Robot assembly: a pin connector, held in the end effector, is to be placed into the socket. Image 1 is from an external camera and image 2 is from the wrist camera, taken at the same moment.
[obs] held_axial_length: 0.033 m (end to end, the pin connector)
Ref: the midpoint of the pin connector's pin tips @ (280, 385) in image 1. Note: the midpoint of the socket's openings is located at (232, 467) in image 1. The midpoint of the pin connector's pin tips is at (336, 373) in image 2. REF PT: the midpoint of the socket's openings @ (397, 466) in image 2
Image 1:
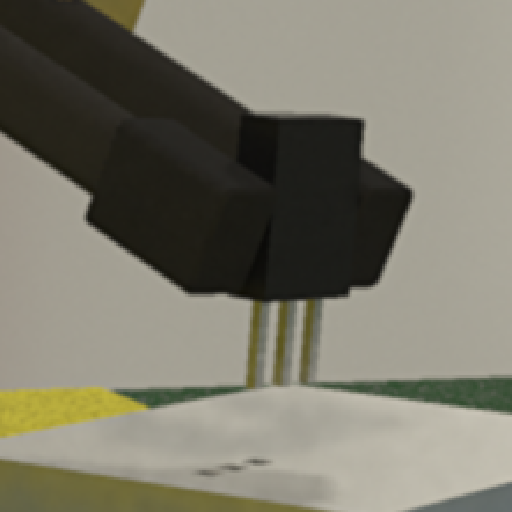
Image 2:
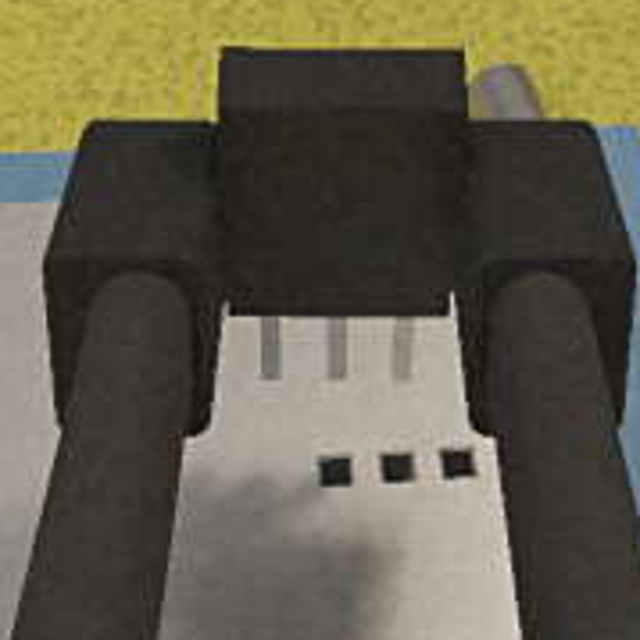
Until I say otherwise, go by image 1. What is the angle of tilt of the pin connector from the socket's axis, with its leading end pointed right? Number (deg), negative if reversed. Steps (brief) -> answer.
Leading end at (280, 385)
30 mm back along its center line: (301, 141)
If it were straight, that would be at (289, 140)
The difference has a component of 12.5 px right
At about 8.35 px/mm, that's 12.5 / 8.35 = 1.5 mm
Its upper end leans asin(1.5 / 30) = 3° that way, so its leading end points left
So: -3
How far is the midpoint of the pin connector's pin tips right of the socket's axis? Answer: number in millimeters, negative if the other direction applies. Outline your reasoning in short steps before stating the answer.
Leading end at (280, 385), socket at (232, 467)
Gap along the axis ≈ 9.9 mm
Pushed straight in, it lands at (278, 464)
Its miss has a component of 45.4 px right
Scale that way ≈ 8.25 px/mm
Offset = 45.4 / 8.25 = 5.5 mm
So: +5.5
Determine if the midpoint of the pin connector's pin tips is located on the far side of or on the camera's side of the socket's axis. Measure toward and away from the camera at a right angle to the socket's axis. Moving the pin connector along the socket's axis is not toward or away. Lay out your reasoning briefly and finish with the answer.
Image 1: leading end at (280, 385), socket at (232, 467)
Image 2: leading end at (336, 373), socket at (397, 466)
Let g be the gap along the axis, d the offset away from image 1's camera, and s the offset to the right in image 1
s ≈ 5.5 mm
In image 1 it looks 10.2 mm out along the axis: 0.98 g + 0.18 d = 10.2
In image 2 it looks 6.5 mm out along the axis: 0.5 g - 0.64 d + 0.58 s = 6.5
Solving: g = 9.9 mm, d = 2.6 mm
So: far side
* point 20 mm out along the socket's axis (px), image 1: (237, 304)
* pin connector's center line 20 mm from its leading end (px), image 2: (339, 208)
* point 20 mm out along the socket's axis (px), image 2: (416, 328)
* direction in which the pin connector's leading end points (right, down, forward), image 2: [-0.01, 0.69, 0.72]
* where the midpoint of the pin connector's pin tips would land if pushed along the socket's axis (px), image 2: (331, 437)
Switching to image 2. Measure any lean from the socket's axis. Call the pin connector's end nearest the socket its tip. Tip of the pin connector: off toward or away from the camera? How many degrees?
Toward, 2°
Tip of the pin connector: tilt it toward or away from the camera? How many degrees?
Away, 2°
